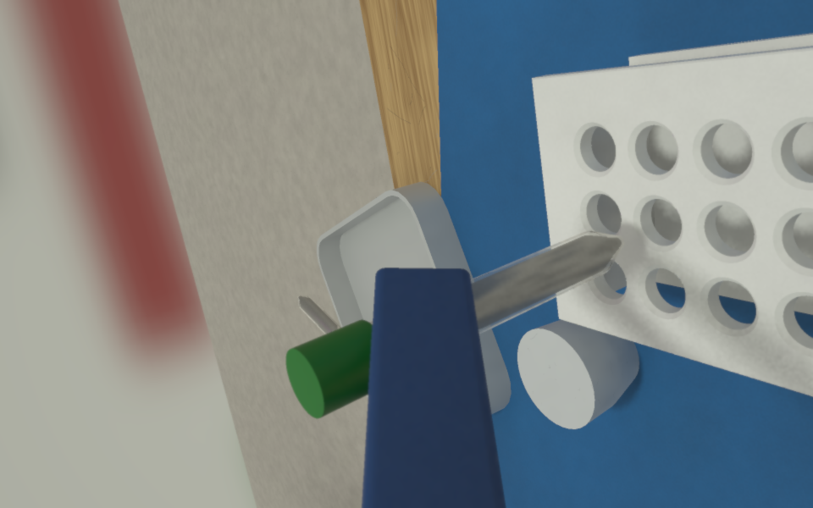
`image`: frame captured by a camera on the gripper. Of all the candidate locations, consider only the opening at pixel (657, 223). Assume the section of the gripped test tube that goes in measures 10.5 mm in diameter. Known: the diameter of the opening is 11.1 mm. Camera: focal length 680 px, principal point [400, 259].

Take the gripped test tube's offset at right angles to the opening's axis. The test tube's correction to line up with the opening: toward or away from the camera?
Toward

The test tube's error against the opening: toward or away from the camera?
Away

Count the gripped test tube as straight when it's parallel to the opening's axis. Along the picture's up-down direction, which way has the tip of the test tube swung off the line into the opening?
Upward

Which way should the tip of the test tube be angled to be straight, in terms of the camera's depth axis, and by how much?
Toward the camera, 3°

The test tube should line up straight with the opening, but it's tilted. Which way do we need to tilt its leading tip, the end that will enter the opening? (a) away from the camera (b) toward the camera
b

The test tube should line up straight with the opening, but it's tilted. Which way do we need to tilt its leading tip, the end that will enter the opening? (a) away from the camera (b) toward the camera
b
